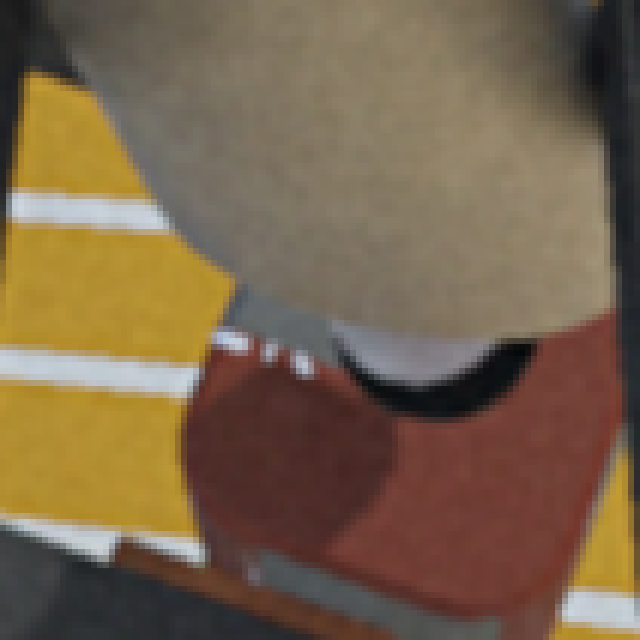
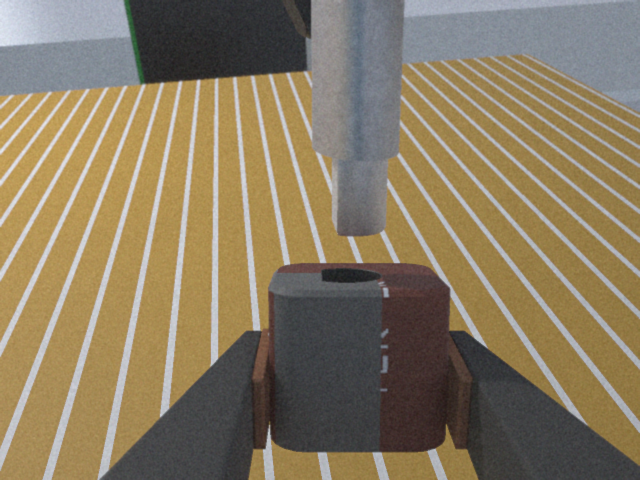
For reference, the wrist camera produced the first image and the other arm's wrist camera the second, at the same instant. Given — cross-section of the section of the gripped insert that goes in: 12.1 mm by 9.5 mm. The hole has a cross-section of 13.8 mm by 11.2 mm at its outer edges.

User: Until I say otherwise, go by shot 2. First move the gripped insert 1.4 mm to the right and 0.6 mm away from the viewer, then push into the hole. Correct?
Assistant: Not yet. That move goes the wrong way. Swing the gripped insert's back end 8.5° away from the viewer, pivoting on its tip. Roll it 4.3° clockwise, as seen from its back end. Move the gripped insert 1.4 mm to the left and 0.6 mm away from the viewer. Then guide it straight in.
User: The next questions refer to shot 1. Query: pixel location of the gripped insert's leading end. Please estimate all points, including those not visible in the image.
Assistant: (420, 295)
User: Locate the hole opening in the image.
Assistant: (436, 319)
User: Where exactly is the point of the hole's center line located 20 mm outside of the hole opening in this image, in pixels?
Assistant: (440, 227)
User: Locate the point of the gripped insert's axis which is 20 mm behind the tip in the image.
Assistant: (376, 180)
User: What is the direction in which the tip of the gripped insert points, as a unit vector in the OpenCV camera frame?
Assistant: [0.14, 0.42, 0.90]
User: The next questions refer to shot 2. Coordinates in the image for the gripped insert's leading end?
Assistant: (352, 228)
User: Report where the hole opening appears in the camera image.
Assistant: (345, 275)
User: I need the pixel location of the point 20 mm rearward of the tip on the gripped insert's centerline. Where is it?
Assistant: (354, 118)
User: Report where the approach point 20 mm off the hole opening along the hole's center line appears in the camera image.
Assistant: (345, 168)
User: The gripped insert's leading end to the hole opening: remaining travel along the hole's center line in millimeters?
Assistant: 9.0 mm
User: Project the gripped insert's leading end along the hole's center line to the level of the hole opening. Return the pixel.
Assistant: (352, 275)
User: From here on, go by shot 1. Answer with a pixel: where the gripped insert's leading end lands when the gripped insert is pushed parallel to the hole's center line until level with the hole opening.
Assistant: (419, 333)
